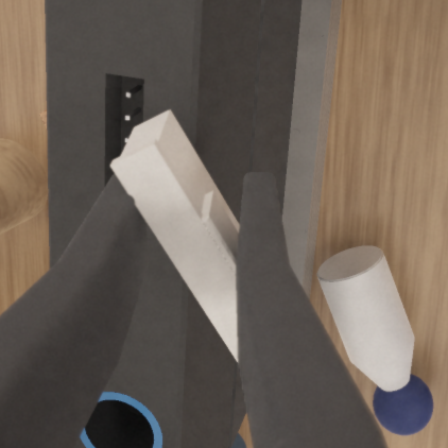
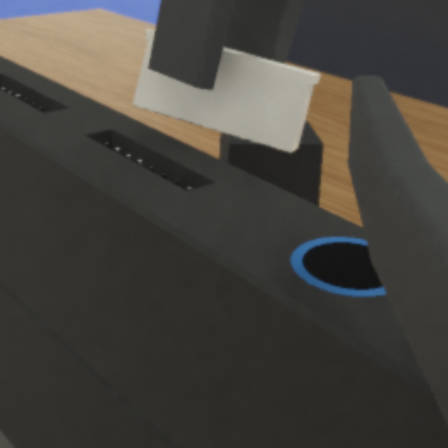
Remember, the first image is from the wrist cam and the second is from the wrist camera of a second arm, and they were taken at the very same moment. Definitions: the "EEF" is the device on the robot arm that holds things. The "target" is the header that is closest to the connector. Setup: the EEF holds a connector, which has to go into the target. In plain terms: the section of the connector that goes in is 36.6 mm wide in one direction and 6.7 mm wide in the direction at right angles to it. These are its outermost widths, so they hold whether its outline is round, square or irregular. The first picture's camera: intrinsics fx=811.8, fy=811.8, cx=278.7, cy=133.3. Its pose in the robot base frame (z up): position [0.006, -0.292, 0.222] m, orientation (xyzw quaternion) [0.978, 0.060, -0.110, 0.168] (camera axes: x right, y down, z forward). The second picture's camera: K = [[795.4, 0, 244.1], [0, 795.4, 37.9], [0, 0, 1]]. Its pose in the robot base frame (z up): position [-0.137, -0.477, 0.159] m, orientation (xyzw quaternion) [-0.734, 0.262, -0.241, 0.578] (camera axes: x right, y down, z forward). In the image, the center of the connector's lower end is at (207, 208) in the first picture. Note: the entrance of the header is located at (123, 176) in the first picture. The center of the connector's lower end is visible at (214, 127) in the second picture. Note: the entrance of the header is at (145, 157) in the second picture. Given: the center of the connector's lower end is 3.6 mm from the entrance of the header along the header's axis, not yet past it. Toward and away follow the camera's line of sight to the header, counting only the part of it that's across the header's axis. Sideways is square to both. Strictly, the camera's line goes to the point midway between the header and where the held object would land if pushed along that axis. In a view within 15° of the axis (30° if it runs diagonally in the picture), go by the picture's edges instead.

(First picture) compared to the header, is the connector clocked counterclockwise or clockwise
counterclockwise
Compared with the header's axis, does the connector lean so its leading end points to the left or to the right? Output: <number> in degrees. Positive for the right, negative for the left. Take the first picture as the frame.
-11.7
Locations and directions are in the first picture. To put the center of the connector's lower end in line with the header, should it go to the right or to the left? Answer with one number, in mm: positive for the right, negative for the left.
-14.3
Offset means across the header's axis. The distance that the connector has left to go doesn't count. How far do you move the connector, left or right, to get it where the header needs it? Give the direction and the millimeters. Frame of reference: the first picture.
14.3 mm left
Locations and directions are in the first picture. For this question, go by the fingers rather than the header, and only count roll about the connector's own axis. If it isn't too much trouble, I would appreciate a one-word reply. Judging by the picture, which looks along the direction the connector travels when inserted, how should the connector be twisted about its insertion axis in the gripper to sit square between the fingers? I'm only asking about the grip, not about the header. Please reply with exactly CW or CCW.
CW
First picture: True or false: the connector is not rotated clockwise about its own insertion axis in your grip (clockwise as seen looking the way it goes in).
True
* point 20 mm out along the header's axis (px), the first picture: (69, 224)
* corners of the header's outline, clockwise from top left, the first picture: (105, 73), (144, 79), (139, 272), (103, 265)
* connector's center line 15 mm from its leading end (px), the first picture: (199, 252)
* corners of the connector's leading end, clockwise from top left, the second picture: (132, 105), (143, 103), (297, 149), (291, 153)
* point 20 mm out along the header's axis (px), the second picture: (148, 62)
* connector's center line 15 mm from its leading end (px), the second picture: (230, 60)
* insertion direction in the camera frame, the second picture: [-0.05, 0.98, 0.22]
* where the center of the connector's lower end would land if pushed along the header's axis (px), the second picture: (213, 143)
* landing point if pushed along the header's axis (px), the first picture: (214, 199)
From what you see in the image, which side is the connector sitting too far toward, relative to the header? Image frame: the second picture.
The right
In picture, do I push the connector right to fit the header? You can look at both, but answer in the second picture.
No
